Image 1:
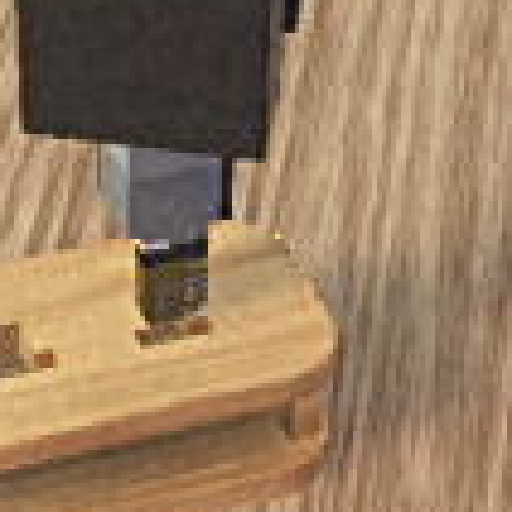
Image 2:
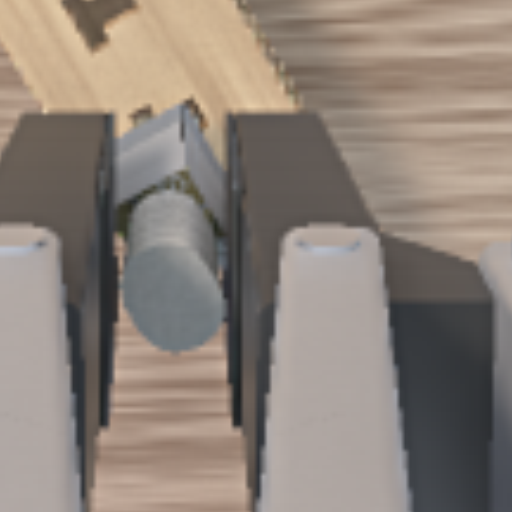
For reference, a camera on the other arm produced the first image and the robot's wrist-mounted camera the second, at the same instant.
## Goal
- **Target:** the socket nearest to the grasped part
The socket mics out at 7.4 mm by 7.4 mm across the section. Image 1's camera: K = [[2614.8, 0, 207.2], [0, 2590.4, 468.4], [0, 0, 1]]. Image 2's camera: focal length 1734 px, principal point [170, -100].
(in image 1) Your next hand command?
It's lined up and straight, so guide it straight in.
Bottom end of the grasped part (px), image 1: [161, 307]
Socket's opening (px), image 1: [165, 316]
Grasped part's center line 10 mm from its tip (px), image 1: [163, 225]
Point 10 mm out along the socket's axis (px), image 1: [167, 234]
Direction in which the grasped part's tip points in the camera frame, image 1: [-0.03, 0.72, 0.69]
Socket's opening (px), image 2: [173, 127]
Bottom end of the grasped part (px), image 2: [172, 126]
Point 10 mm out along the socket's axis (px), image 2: [173, 153]
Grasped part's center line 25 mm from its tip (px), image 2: [172, 198]
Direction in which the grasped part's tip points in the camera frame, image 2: [0.00, -0.15, 0.99]
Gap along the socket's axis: 1.1 mm
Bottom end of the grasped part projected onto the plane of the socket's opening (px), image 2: [172, 123]
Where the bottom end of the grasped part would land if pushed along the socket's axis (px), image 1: [161, 316]
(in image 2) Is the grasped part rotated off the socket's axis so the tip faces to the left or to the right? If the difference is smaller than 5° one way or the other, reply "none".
none
